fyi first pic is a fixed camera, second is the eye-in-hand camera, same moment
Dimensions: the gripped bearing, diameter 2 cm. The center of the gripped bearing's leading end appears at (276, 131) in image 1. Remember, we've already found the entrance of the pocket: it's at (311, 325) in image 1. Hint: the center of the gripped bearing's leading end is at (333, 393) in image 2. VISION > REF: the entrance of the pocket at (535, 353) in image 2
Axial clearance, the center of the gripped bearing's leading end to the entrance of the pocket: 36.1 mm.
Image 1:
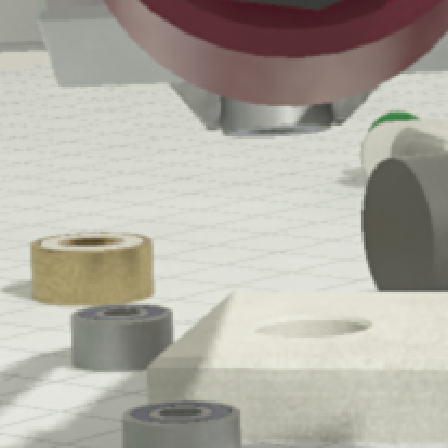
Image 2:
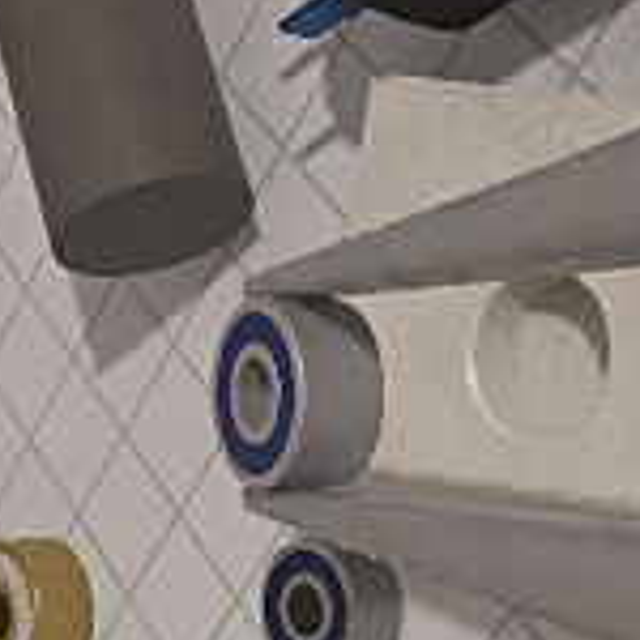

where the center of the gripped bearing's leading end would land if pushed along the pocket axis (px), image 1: (282, 328)
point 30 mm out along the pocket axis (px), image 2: (362, 344)
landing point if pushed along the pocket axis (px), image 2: (546, 398)
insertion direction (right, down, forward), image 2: [0.73, 0.01, 0.69]
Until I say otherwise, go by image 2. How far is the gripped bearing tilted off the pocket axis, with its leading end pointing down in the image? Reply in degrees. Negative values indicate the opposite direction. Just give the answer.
-2
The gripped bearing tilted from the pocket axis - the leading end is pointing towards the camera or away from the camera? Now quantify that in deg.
13° towards
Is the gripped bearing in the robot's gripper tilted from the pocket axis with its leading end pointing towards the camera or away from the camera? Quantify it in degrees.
13° towards
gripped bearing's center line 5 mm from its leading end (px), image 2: (292, 393)
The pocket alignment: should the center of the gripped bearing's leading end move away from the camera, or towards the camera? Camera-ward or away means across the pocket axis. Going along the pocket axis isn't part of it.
away
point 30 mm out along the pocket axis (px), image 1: (307, 162)
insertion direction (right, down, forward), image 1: [0.03, 1.00, 0.08]
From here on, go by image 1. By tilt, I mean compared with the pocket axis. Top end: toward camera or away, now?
away
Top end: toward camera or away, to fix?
toward
